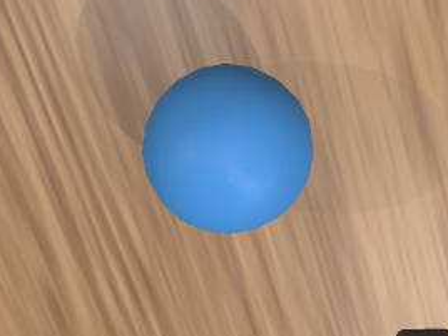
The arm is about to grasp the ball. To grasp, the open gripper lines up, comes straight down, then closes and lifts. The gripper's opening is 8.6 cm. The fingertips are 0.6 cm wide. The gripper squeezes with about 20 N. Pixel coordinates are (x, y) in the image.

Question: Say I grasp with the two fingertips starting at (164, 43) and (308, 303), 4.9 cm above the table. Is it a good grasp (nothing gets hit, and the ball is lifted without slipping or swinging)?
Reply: No
